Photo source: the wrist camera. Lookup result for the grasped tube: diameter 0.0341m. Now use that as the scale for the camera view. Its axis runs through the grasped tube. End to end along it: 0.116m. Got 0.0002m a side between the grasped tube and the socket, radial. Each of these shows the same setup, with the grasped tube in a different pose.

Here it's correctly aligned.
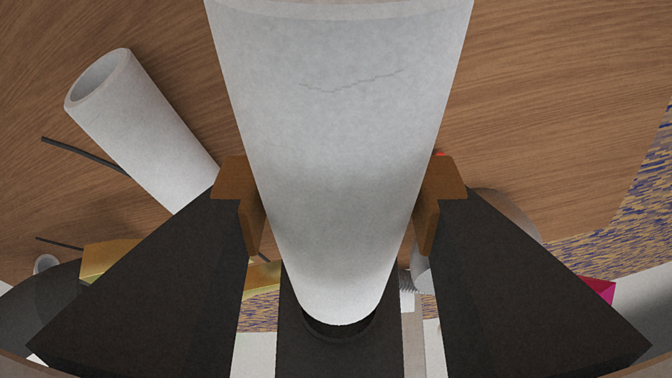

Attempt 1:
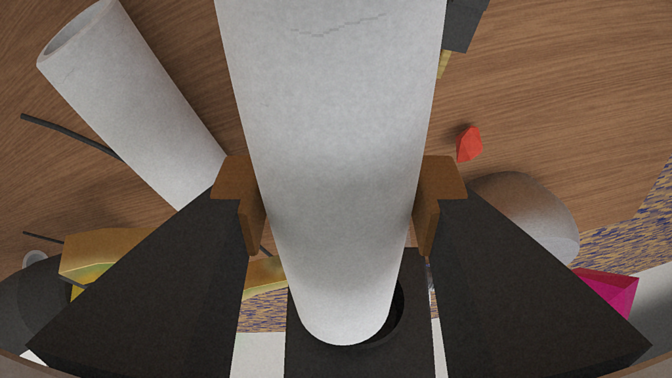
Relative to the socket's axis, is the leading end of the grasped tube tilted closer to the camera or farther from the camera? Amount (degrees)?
8° closer
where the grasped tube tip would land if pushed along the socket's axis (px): (343, 304)
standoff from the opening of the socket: 5 mm

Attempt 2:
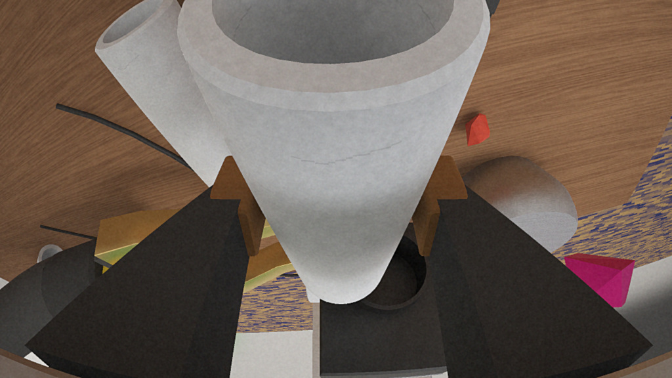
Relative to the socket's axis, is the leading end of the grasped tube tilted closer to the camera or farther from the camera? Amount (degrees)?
8° farther
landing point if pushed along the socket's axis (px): (340, 272)
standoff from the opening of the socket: 13 mm

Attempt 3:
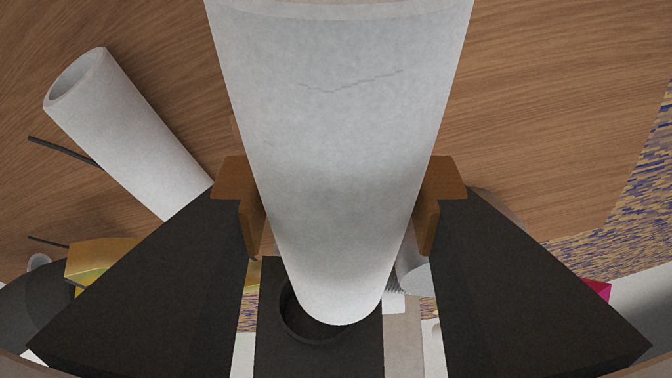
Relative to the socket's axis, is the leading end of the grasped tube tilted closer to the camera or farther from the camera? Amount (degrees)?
0°
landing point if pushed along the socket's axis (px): (338, 299)
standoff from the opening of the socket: 26 mm

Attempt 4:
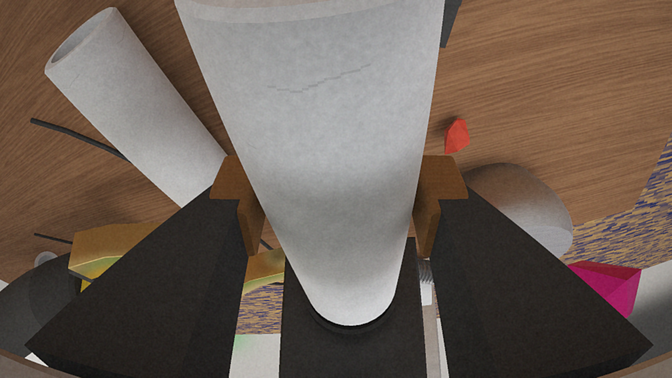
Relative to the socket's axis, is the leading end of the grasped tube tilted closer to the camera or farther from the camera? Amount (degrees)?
0°
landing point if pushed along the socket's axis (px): (351, 287)
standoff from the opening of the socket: 7 mm

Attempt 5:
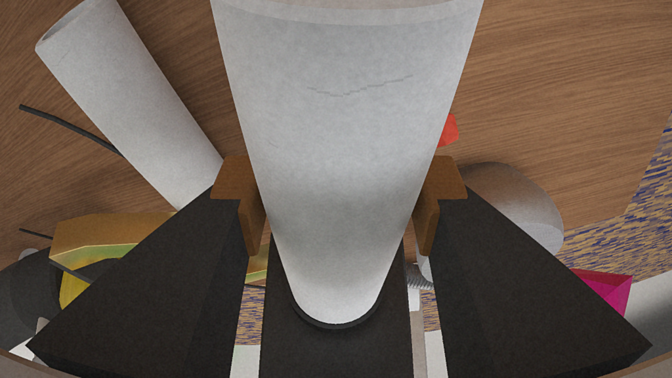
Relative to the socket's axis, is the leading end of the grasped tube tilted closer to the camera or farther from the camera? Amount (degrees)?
3° farther
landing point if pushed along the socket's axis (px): (335, 281)
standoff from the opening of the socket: 2 mm
